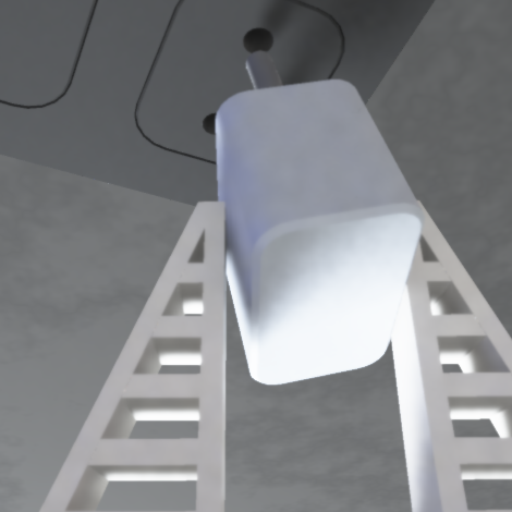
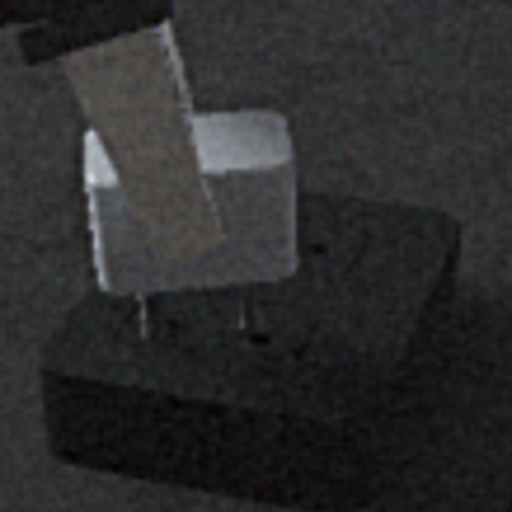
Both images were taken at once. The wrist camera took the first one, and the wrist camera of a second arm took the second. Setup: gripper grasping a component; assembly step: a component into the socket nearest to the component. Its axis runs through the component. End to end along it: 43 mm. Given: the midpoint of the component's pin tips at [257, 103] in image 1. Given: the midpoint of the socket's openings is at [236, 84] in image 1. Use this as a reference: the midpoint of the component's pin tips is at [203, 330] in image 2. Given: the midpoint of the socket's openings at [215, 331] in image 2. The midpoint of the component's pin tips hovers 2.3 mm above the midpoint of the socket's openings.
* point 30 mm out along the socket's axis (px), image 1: [245, 204]
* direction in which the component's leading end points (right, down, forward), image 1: [-0.21, -0.67, 0.72]
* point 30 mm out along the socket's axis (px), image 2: [213, 193]
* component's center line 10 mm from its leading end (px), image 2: [199, 290]
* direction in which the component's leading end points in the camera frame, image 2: [-0.07, 0.80, 0.60]
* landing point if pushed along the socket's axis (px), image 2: [203, 341]
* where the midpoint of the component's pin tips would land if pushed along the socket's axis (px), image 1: [256, 96]
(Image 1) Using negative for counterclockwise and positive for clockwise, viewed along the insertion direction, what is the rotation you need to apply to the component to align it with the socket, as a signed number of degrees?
+24°
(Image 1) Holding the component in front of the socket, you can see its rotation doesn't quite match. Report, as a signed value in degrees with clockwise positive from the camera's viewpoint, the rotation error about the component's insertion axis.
-24 degrees
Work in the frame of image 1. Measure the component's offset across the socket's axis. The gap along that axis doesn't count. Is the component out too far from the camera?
Yes
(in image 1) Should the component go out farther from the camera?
No
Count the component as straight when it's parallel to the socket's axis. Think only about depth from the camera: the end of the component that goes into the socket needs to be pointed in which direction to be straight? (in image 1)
Away from the camera
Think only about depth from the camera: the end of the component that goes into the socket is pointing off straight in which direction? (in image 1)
Toward the camera
